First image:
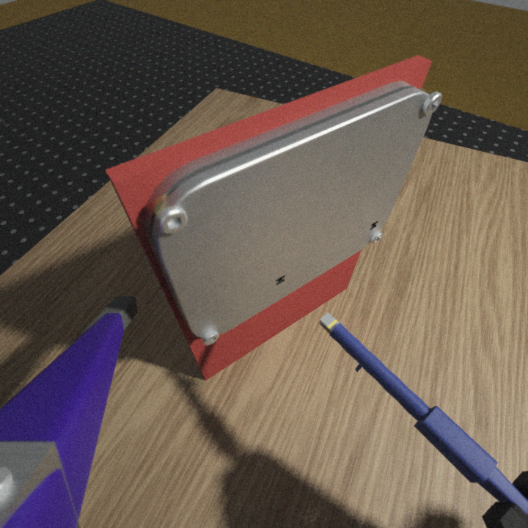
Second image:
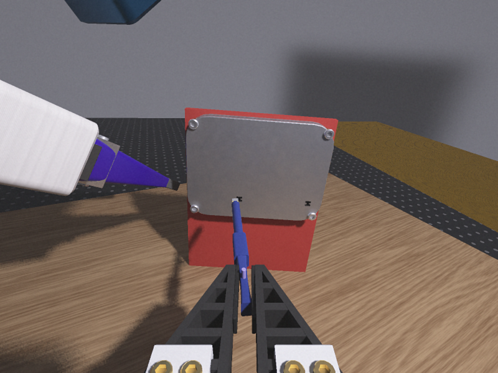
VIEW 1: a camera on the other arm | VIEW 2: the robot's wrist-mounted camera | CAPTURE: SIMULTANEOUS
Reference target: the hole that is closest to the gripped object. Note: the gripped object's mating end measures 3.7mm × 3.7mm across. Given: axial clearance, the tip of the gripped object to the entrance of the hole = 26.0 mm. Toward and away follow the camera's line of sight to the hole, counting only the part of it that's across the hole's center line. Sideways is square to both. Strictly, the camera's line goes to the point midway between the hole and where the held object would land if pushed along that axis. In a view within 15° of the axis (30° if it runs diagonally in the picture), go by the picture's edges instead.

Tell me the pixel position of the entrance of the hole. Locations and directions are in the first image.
x=280, y=280

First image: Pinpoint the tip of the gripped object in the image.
x=323, y=317

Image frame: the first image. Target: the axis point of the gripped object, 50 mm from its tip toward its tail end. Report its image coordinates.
x=465, y=455

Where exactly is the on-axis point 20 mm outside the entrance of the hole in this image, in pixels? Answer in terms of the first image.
x=312, y=318

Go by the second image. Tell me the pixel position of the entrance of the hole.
x=239, y=199

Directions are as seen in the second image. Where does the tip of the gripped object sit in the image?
x=235, y=200

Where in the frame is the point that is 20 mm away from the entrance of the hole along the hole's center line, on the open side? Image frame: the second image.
x=238, y=213

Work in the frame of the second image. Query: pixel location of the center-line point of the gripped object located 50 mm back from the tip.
x=240, y=254

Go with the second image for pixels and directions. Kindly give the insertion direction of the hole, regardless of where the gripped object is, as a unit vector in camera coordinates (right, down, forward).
[0.00, -0.44, 0.90]

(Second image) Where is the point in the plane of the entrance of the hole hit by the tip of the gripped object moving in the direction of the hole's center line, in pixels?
x=236, y=183

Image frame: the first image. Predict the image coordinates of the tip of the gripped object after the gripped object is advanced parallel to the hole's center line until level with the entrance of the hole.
x=275, y=264

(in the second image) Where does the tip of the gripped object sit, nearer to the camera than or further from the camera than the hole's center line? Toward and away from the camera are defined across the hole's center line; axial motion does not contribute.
nearer

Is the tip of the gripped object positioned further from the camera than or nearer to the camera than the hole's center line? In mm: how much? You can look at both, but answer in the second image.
nearer, 13 mm

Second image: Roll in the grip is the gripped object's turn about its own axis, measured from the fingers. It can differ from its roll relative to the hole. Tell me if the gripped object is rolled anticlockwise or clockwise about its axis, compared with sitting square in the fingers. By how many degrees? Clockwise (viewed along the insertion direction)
Hard to tell from this view: probably between 28° clockwise and 16° anticlockwise. I'd look again from closer, or from another side.

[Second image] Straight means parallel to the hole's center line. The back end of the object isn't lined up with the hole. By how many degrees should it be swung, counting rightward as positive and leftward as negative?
-6°

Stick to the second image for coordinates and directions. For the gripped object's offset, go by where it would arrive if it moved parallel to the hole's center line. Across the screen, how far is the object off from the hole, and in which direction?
3 mm to the left

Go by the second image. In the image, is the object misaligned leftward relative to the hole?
Yes

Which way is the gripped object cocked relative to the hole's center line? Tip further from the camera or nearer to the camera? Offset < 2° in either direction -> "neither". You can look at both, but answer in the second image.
neither

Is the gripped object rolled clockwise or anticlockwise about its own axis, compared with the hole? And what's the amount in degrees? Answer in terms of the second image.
Hard to tell from this view: somewhere between 5° clockwise and 40° anticlockwise. A closer look or another angle would help.
